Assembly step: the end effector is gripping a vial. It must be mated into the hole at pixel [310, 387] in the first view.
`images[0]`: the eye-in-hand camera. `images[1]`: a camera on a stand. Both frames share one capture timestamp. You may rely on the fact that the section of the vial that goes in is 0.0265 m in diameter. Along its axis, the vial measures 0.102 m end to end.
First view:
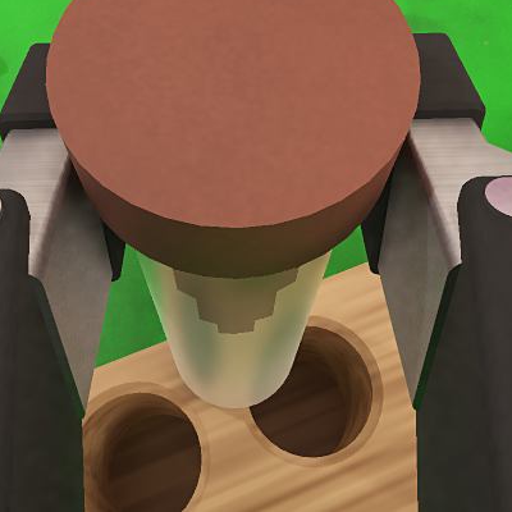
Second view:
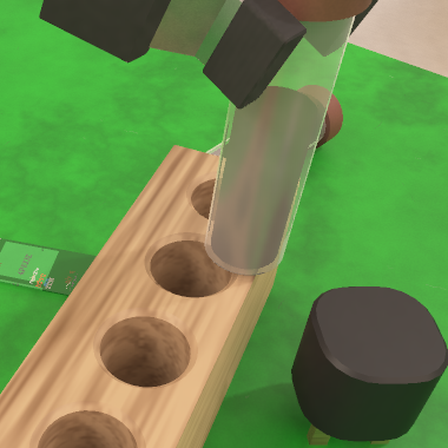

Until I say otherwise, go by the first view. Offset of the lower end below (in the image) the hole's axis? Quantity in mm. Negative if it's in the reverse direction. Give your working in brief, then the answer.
Lower end at (234, 345), hole at (310, 387)
Gap along the axis ≈ 2.2 mm
Pushed straight in, it lands at (234, 348)
Its miss has a component of 39.7 px toward the top of the picture
Scale that way ≈ 4.68 px/mm
Offset = 39.7 / 4.68 = 8.5 mm
Final answer: -8.5

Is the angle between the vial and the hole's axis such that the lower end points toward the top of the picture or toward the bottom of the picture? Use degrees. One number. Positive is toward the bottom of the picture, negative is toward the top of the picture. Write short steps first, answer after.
Lower end at (234, 345)
50 mm back along its center line: (234, 267)
If it were straight, that would be at (227, 278)
The difference has a component of 11.6 px toward the top of the picture
At about 6.3 px/mm, that's 11.6 / 6.3 = 1.8 mm
Its back end leans asin(1.8 / 50) = 2° that way, so its lower end points toward the bottom of the picture
Final answer: +2

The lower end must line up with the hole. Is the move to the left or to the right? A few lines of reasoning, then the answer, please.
Lower end at (234, 345), hole at (310, 387)
Gap along the axis ≈ 2.2 mm
Pushed straight in, it lands at (234, 348)
Its miss has a component of 74.6 px to the left
Scale that way ≈ 4.54 px/mm
Offset = 74.6 / 4.54 = 16.4 mm
Final answer: right

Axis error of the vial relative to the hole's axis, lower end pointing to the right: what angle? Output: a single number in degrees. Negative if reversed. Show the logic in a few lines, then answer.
Lower end at (234, 345)
50 mm back along its center line: (234, 267)
If it were straight, that would be at (227, 278)
The difference has a component of 7.1 px to the right
At about 6.52 px/mm, that's 7.1 / 6.52 = 1.1 mm
Its back end leans asin(1.1 / 50) = 1° that way, so its lower end points to the left
Final answer: -1
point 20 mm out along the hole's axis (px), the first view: (318, 371)
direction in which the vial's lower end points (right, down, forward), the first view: [-0.01, 0.48, 0.88]
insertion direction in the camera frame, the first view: [0.01, 0.45, 0.89]
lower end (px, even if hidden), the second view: (243, 248)
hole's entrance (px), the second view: (191, 263)
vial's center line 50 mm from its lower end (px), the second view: (272, 126)
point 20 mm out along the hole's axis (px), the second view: (197, 218)
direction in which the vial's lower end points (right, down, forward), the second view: [0.02, 0.67, 0.74]
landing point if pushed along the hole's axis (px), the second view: (242, 253)
